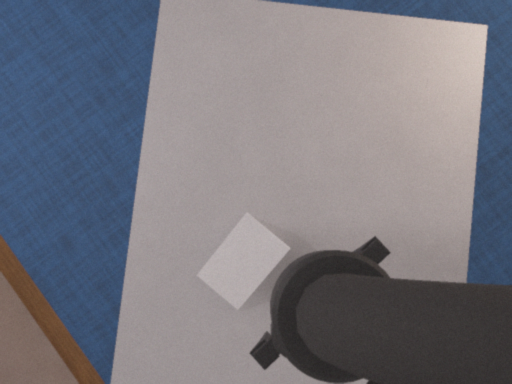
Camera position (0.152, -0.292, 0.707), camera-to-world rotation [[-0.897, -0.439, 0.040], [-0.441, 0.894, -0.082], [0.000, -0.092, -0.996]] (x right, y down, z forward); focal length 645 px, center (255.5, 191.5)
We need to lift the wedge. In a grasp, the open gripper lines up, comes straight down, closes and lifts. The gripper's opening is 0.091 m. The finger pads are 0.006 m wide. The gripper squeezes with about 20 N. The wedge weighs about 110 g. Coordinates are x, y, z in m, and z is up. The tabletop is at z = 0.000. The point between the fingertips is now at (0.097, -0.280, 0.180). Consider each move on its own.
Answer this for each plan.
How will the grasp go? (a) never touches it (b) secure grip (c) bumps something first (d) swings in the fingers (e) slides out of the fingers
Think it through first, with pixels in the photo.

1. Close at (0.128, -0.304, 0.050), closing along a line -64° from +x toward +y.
Open fingertips: (282, 296) and (283, 206)
Their height above the table: 0.050 m
Way in: clear.
Between the pads: nothing. They close 0.006 m short of it.
Answer: a

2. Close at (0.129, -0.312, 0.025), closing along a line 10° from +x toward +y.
Open fingertips: (243, 231) and (326, 255)
Their height above the table: 0.025 m
Way in: a finger hits the wedge at (243, 229).
Answer: c
